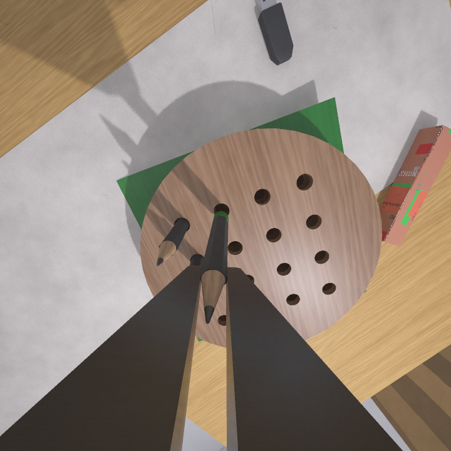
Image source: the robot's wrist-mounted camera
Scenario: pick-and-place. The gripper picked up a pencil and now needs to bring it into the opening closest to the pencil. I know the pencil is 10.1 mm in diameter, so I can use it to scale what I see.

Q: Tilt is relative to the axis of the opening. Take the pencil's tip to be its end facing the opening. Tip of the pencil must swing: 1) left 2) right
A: 1

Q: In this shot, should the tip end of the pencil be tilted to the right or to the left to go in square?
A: It should be tilted to the left.

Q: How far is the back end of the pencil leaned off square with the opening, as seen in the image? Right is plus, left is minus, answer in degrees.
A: -2°

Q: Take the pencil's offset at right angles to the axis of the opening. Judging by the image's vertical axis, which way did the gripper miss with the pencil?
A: Down

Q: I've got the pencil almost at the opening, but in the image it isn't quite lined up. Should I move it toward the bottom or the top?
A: top

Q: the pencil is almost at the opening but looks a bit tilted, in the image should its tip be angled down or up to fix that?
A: its tip should be angled down.
